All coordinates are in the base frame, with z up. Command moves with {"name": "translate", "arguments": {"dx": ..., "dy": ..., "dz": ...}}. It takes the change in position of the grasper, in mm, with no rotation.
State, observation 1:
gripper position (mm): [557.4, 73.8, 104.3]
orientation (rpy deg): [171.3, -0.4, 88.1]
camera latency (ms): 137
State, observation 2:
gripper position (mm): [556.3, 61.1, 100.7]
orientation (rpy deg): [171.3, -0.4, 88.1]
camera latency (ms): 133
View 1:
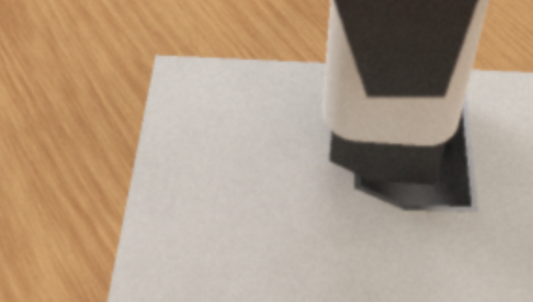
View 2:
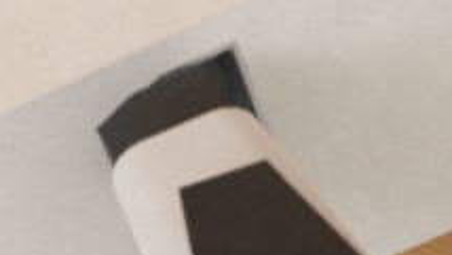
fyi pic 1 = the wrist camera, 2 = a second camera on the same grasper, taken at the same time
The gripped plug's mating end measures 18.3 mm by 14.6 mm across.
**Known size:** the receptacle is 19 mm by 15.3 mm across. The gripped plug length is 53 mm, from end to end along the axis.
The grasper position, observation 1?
[557.4, 73.8, 104.3]
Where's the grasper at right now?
[556.3, 61.1, 100.7]
